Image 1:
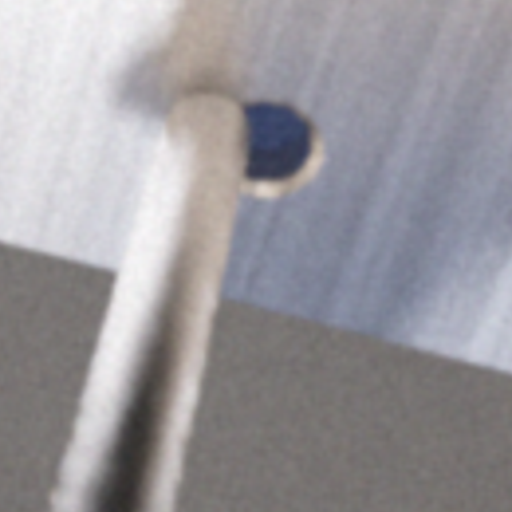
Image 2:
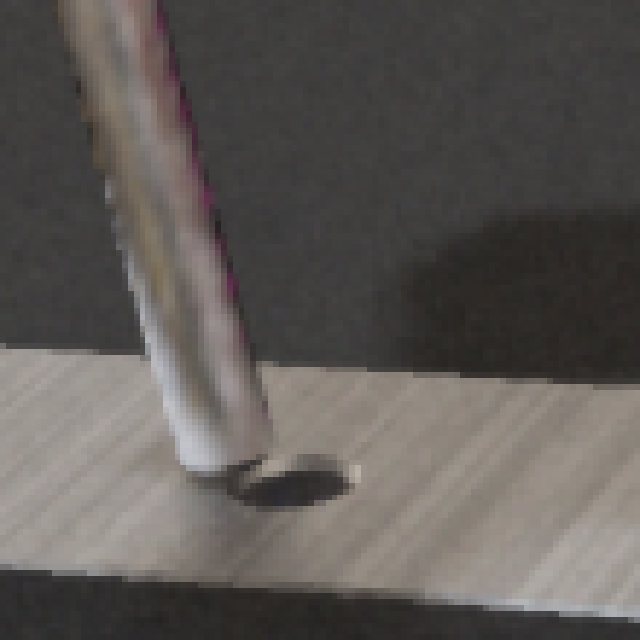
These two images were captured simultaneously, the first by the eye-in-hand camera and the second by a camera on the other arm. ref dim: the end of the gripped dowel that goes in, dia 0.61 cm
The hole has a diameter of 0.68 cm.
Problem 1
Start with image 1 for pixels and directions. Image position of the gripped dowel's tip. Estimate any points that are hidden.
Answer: (209, 126)
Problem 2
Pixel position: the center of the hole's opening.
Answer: (265, 148)
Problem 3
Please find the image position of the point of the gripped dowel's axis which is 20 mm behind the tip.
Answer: (169, 284)
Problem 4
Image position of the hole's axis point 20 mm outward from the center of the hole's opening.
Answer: (270, 330)
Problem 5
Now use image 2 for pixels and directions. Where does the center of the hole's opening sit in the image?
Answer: (293, 481)
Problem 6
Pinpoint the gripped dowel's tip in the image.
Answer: (232, 464)
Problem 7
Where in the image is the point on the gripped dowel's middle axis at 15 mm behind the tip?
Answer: (166, 222)
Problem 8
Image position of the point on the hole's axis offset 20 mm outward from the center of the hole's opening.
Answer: (239, 157)
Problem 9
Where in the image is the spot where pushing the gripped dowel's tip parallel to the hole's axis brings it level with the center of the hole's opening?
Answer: (233, 471)
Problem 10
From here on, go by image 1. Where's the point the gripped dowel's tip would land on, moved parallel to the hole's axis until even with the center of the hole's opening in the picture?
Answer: (209, 123)
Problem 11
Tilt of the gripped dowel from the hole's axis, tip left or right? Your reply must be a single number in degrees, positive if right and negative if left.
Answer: 6.0
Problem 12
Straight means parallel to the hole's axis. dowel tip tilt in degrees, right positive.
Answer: 6.0
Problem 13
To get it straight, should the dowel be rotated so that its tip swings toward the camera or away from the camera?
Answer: Toward the camera
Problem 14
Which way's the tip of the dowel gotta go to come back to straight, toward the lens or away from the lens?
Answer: Toward
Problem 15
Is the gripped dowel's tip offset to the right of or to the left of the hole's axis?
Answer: left
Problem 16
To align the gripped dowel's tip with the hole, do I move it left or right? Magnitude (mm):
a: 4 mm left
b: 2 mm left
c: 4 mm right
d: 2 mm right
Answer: c
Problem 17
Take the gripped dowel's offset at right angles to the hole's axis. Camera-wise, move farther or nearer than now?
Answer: Farther
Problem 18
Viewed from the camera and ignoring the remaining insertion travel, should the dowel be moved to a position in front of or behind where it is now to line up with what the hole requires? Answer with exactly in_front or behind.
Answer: behind
